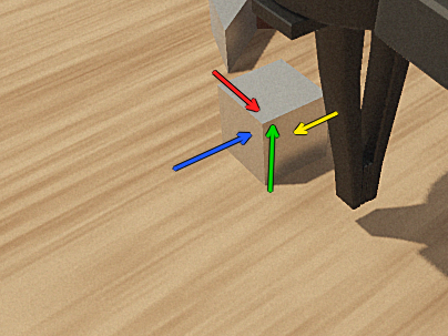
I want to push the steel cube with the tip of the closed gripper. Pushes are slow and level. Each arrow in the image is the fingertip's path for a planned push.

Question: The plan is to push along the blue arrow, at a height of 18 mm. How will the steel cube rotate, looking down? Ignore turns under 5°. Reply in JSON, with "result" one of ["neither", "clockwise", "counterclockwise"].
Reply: {"result": "neither"}
